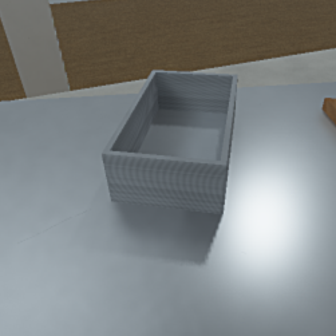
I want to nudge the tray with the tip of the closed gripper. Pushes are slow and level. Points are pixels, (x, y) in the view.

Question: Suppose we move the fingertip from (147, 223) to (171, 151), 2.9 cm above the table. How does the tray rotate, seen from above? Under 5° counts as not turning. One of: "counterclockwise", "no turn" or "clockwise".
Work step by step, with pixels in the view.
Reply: In the view, it goes mostly up.
The center of mass is at (182, 135). Projected to the push's height, it's at (181, 121).
The push's line passes through the center of mass.
Pushing up, through the center of mass, slides it with almost no turn.
Answer: no turn
